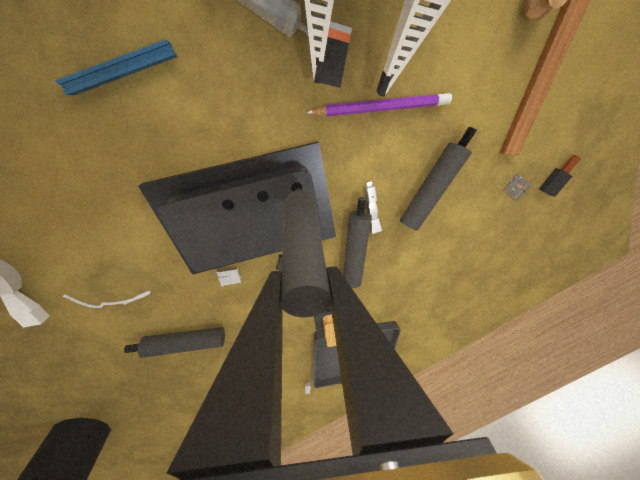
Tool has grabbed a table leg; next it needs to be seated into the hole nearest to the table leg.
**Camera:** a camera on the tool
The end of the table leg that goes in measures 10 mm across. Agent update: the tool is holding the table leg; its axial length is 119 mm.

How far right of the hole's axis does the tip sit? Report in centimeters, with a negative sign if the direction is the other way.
+0.02

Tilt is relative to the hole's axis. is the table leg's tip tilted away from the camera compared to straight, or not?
no
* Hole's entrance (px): x=296, y=188
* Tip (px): x=298, y=193
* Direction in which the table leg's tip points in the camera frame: [-0.10, -0.62, 0.78]

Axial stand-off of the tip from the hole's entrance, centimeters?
Hard to tell from this far: probably 0.60 to 2.90 cm. A closer look would help.
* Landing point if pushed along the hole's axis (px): x=297, y=189
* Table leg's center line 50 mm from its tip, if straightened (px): x=306, y=215
